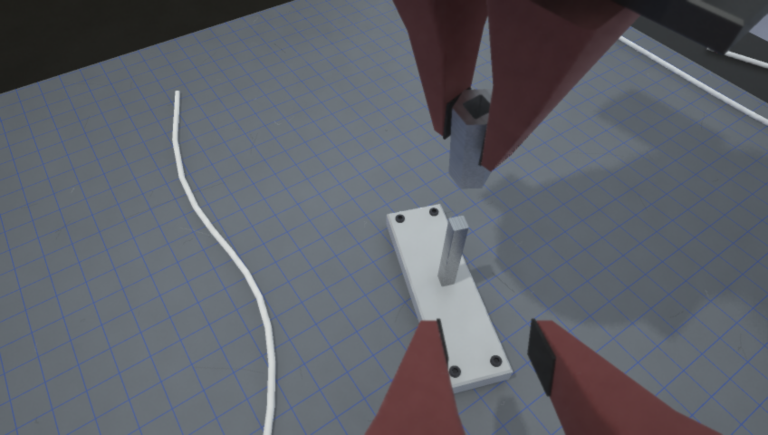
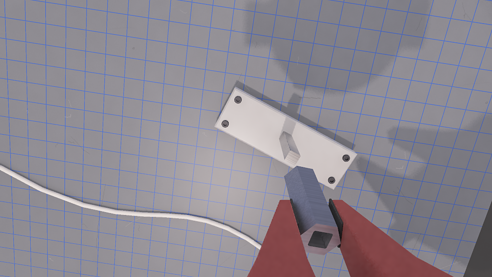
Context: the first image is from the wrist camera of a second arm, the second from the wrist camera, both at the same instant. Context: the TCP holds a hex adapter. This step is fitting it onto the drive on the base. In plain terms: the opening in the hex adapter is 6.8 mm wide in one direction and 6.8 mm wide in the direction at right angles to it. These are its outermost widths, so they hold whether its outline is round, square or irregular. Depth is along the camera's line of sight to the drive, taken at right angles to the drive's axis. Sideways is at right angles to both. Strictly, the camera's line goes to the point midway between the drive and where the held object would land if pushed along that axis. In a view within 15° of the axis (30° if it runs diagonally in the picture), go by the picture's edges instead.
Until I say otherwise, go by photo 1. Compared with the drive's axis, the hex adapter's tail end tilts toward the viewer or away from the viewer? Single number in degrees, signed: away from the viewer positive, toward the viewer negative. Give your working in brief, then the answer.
If it were straight, the hex adapter would be seen about 44° from end-on
It's seen about 32° from end-on
Its tail end leans 44 - 32 = 12° toward the viewer, so its leading end points away from the viewer
Answer: -12

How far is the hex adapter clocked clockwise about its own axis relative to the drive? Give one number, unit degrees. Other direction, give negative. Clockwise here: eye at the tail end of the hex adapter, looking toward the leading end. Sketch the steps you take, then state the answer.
Across its leading end, its midline runs from (454, 181) to (485, 164)
Matched to the drive, that would run from (452, 178) to (487, 168)
So it's rolled about 14° anticlockwise
Answer: -14

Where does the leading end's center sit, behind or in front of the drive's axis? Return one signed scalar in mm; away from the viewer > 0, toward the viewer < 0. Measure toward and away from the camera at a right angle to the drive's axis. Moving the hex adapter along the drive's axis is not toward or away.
-0.1

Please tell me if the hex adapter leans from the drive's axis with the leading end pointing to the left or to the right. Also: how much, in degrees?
3° right
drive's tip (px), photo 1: (458, 223)
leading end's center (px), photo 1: (469, 173)
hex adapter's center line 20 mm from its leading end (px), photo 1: (474, 138)
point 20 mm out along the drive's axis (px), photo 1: (466, 189)
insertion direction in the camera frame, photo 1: [-0.01, 0.62, 0.78]
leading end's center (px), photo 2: (299, 179)
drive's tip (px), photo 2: (292, 158)
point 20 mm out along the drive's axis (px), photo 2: (297, 171)
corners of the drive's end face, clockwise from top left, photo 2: (290, 150), (301, 155), (294, 165), (284, 160)
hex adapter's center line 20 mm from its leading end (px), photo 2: (310, 209)
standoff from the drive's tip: 28.4 mm
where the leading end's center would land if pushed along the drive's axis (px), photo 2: (292, 158)
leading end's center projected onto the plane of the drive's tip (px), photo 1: (458, 223)

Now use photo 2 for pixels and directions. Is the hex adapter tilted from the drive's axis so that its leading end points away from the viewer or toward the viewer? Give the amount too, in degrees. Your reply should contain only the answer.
12° toward

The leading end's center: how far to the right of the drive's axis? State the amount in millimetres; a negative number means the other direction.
0.0
